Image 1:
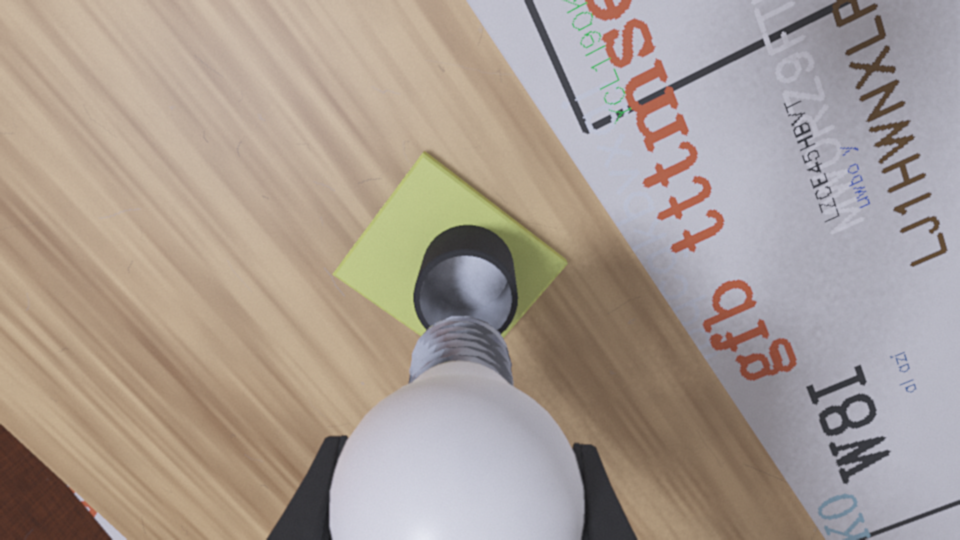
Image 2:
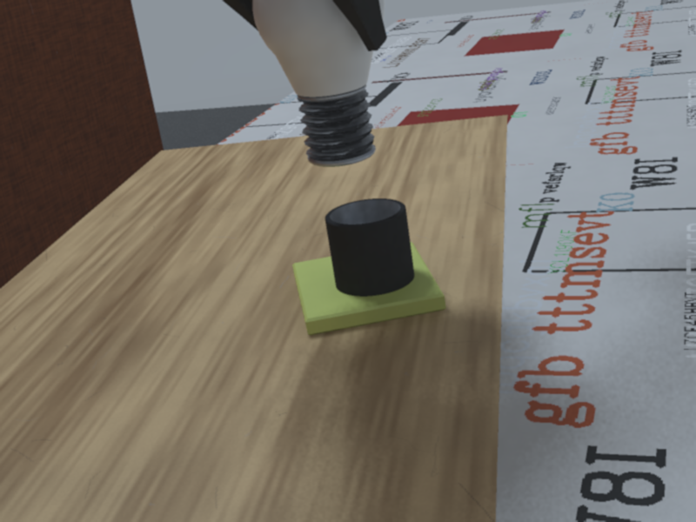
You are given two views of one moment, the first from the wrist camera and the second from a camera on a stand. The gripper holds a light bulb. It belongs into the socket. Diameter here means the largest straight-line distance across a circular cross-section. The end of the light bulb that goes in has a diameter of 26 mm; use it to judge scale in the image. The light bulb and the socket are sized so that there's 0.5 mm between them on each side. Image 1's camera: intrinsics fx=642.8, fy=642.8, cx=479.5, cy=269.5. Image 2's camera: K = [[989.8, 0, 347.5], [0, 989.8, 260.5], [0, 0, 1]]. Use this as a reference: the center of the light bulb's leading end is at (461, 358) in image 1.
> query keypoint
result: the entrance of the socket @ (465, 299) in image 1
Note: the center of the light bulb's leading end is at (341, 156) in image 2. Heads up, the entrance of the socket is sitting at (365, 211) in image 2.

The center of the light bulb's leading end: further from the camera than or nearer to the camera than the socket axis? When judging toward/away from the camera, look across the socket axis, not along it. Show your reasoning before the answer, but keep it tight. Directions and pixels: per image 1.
Image 1: leading end at (461, 358), socket at (465, 299)
Image 2: leading end at (341, 156), socket at (365, 211)
Let g be the gap along the axis, d the offset away from image 1's camera, and s the offset to the right in image 1
s ≈ 0.2 mm
In image 1 it looks 15.5 mm out along the axis: 0.36 g + 0.93 d = 15.5
In image 2 it looks 21.2 mm out along the axis: 0.95 g - 0.2 d - 0.25 s = 21.2
Solving: g = 23.9 mm, d = 7.4 mm
Answer: Further

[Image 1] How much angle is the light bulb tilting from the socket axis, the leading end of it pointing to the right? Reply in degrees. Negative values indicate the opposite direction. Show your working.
Leading end at (461, 358)
50 mm back along its center line: (458, 483)
If it were straight, that would be at (452, 478)
The difference has a component of 5.8 px to the right
At about 5.31 px/mm, that's 5.8 / 5.31 = 1.1 mm
Its tail end leans asin(1.1 / 50) = 1° that way, so its leading end points to the left
Answer: -1

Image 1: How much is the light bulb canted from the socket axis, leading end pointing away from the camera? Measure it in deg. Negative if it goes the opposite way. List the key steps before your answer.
If it were straight, the light bulb would be seen about 27° from end-on
It's seen about 28° from end-on
Its tail end leans 28 - 27 = 1° further from the camera, so its leading end points nearer to the camera
Answer: -1
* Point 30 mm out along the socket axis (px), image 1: (462, 343)
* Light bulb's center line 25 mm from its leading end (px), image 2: (331, 89)
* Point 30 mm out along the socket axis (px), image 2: (353, 135)
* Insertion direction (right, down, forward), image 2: [0.14, 0.92, 0.36]
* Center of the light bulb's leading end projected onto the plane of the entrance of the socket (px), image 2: (351, 217)
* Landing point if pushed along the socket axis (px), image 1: (464, 322)

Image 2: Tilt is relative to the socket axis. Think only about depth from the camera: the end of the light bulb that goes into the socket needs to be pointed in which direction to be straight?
Toward the camera
